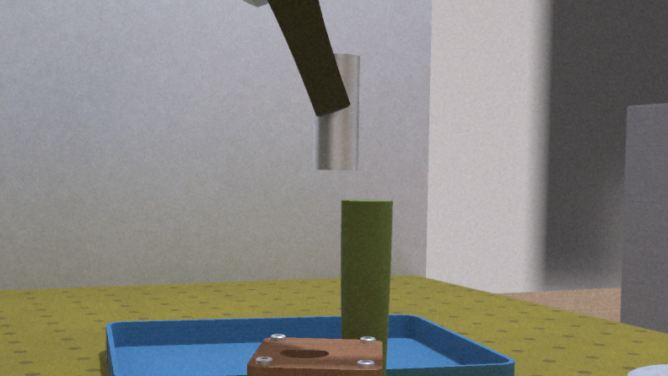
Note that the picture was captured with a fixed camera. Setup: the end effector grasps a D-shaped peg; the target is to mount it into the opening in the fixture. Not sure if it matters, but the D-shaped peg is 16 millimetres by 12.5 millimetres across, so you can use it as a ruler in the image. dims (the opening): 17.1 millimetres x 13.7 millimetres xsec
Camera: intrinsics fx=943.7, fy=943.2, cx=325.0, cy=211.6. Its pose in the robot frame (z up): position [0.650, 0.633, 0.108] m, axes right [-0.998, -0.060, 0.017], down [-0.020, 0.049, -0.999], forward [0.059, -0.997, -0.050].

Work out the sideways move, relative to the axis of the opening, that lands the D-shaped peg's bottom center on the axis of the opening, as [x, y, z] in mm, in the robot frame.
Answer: [9.3, 9.3, 0.0]
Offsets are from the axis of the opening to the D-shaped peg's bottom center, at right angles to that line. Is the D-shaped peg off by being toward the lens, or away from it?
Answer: Away from the lens, 8.7 mm.
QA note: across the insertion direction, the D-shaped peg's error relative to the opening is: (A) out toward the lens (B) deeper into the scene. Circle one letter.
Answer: B
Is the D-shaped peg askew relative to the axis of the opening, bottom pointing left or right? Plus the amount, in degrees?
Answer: 0°
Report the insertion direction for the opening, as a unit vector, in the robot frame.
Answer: [0.00, 0.00, -1.00]
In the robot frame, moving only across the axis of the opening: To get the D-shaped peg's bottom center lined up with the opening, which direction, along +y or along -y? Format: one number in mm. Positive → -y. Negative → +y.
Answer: -9.3
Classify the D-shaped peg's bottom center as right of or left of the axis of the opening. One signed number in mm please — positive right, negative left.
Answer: 9.9
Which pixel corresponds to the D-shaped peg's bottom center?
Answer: (335, 170)
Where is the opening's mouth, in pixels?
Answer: (304, 353)
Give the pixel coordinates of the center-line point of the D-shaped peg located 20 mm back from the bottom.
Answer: (336, 113)
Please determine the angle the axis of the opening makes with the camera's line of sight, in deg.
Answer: 79
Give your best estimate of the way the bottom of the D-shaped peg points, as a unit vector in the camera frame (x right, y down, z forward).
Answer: [-0.02, 1.00, 0.05]
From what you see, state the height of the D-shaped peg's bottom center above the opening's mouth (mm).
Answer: 63.9
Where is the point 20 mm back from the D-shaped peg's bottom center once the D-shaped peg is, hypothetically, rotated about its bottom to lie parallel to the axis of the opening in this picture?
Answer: (336, 113)
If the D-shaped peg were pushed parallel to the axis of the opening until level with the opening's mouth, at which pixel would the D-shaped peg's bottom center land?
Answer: (332, 348)
